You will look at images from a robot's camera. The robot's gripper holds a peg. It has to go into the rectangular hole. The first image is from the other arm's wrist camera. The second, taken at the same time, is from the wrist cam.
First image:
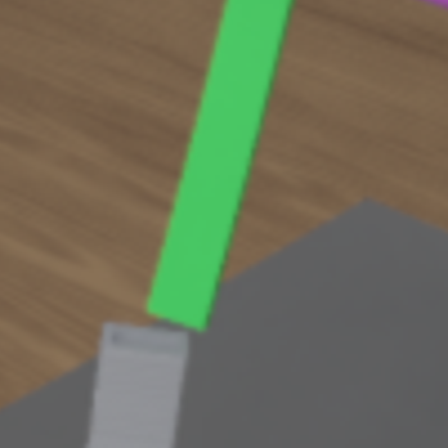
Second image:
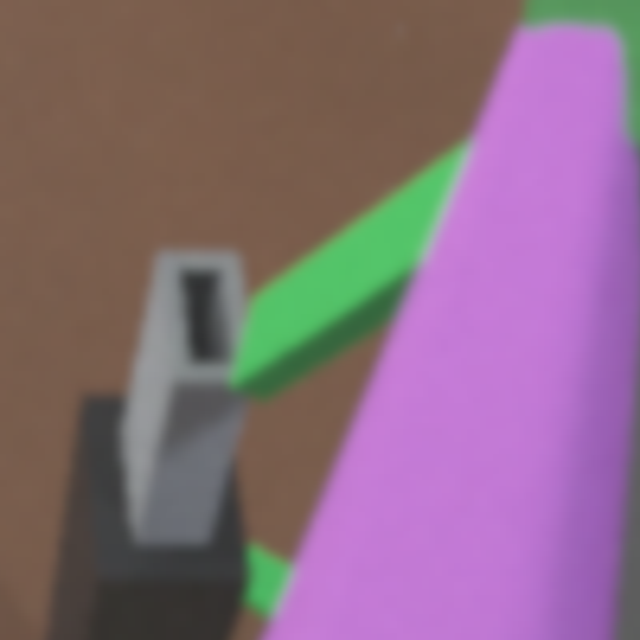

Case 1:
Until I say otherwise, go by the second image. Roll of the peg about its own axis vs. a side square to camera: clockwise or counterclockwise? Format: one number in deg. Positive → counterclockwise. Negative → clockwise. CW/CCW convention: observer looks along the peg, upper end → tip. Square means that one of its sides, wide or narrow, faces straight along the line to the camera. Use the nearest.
34
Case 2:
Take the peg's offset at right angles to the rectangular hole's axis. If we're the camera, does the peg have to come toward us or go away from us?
away from us
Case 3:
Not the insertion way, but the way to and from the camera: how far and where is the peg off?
3 mm too close to the camera
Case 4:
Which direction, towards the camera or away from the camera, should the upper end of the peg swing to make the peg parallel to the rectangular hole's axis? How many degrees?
away, 2°
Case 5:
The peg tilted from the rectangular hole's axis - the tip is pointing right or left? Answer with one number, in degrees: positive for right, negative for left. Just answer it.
-21
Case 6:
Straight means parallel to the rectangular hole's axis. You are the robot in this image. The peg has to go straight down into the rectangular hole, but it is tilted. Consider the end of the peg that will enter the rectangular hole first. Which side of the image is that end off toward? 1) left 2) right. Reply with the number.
1
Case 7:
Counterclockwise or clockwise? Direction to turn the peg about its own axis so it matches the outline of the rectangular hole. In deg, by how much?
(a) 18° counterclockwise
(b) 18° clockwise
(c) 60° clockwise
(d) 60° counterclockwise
a
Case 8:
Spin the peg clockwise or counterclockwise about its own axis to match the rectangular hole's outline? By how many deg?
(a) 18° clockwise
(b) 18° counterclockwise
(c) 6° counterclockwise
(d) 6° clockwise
b
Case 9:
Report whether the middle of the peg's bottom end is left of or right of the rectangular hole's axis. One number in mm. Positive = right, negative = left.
5
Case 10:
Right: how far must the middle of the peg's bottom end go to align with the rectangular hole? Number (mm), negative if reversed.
-5
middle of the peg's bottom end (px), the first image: [177, 319]
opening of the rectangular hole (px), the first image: [145, 339]
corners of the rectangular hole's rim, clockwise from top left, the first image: [113, 329], [178, 337], [176, 350], [111, 342]
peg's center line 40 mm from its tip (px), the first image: [249, 47]
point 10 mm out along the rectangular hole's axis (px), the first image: [153, 278]
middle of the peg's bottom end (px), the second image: [258, 350]
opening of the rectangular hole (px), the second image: [206, 315]
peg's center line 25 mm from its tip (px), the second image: [423, 237]
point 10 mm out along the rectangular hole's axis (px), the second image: [221, 253]
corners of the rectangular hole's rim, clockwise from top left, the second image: [178, 267], [222, 268], [235, 365], [189, 364]
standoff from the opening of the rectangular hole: 2 mm
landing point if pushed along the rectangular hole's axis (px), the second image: [255, 361]
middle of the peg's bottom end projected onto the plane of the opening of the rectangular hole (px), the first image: [175, 330]
